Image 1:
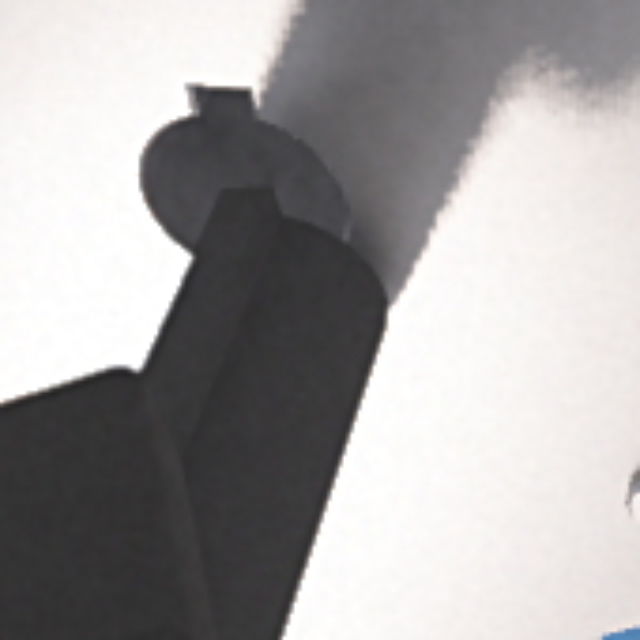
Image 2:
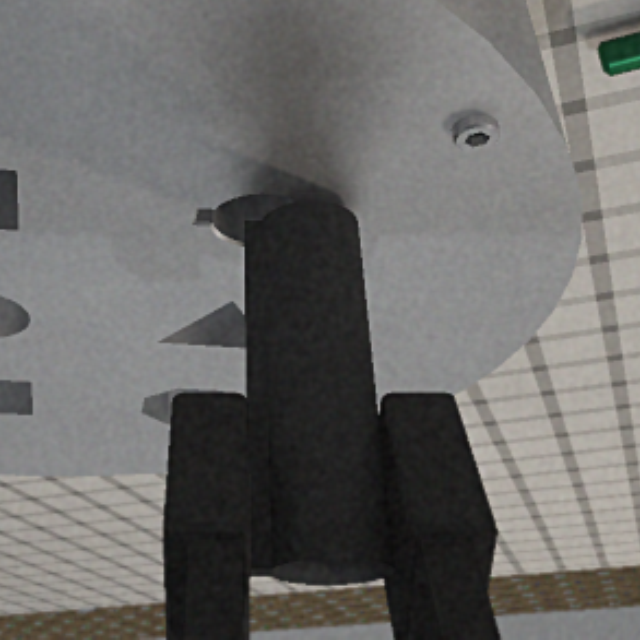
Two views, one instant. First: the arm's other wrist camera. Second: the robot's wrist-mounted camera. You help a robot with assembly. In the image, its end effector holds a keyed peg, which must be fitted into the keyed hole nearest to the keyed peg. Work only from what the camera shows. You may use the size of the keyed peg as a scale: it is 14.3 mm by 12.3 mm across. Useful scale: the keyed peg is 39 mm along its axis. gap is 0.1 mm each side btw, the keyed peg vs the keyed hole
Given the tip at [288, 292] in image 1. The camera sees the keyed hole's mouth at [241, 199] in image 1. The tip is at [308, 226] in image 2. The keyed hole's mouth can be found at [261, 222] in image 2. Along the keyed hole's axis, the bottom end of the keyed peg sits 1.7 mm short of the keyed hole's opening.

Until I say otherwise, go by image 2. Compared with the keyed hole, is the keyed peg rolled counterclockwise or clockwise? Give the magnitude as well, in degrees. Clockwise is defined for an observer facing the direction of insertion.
counterclockwise, 9°
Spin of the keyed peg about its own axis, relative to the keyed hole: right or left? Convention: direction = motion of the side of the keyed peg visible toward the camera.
left
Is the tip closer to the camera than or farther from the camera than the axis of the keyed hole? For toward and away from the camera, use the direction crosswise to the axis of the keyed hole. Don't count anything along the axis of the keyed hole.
closer
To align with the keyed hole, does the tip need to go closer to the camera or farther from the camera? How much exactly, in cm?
farther, 0.12 cm
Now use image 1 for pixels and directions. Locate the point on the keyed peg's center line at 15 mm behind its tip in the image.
[214, 478]
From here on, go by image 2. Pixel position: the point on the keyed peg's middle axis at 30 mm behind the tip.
[325, 475]
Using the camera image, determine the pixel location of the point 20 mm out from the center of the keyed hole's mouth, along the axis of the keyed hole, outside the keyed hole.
[265, 373]
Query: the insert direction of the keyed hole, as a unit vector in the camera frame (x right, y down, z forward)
[0.00, -0.78, 0.63]
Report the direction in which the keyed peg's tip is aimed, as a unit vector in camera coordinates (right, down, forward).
[0.00, -0.78, 0.63]
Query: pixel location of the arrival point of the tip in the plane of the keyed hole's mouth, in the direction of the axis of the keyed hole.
[308, 215]
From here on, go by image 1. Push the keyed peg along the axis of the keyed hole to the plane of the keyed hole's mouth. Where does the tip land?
[295, 273]
